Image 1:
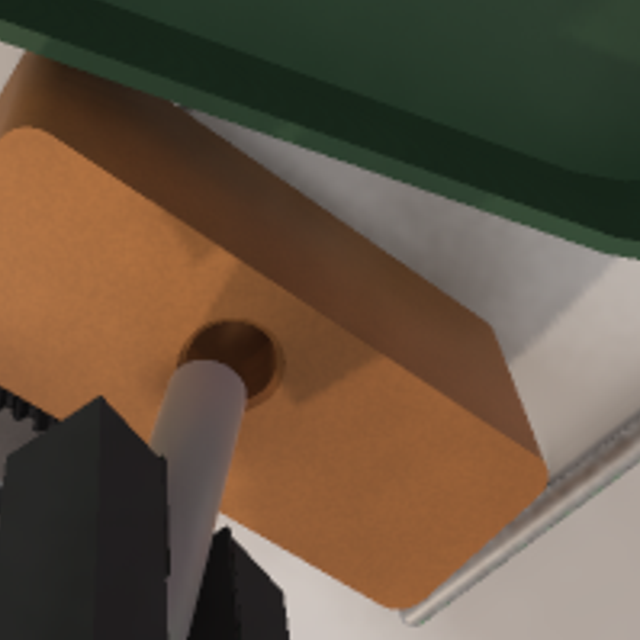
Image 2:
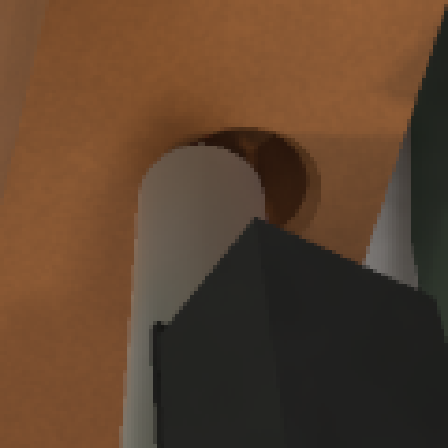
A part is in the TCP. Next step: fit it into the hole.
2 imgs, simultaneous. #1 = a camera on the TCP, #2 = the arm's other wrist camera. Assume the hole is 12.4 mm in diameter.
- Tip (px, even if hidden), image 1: [207, 392]
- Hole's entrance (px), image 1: [231, 366]
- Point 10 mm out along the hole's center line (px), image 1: [233, 405]
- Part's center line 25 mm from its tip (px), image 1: [174, 505]
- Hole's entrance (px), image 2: [239, 195]
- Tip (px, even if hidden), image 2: [201, 197]
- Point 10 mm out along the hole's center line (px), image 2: [256, 284]
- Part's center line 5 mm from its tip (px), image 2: [201, 234]
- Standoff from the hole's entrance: 2.2 mm
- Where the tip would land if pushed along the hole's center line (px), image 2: [198, 179]
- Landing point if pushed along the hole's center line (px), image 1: [207, 383]

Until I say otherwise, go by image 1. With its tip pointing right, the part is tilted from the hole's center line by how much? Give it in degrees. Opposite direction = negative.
9.8

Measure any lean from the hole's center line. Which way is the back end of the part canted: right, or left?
It's canted left.

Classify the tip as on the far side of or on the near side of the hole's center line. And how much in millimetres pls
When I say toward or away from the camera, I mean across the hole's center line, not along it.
Far side, 2.5 mm

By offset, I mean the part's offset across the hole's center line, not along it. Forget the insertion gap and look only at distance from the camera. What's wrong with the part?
Too far from the camera.

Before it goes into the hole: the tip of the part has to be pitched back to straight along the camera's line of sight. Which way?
Away from the lens

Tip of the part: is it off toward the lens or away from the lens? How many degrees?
Toward the lens, 2.2°

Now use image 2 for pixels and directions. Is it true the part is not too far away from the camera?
Yes

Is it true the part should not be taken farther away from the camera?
No
